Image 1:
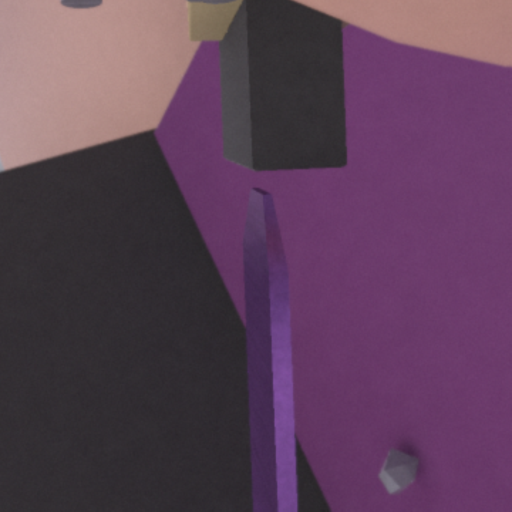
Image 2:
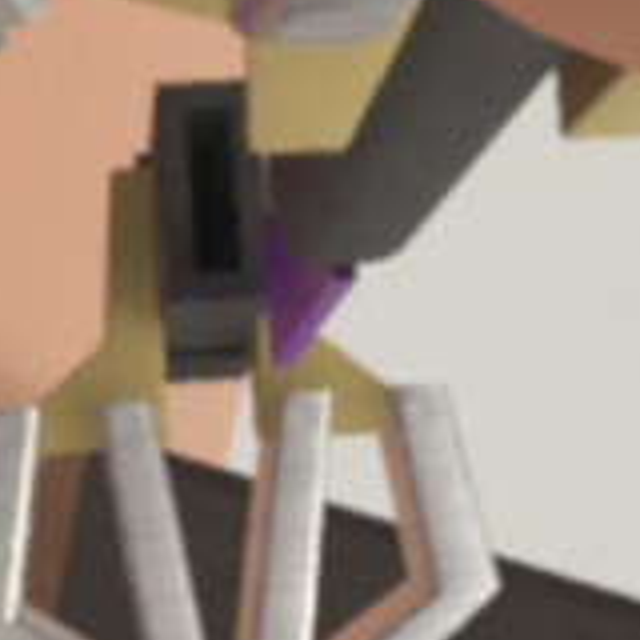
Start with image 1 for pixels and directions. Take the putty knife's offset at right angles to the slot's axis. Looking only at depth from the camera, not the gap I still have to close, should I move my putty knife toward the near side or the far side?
Toward the far side.

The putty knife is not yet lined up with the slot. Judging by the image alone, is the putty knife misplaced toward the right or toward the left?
Toward the left

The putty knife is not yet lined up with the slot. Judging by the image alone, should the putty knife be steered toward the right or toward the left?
Toward the right

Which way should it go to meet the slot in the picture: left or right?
Right
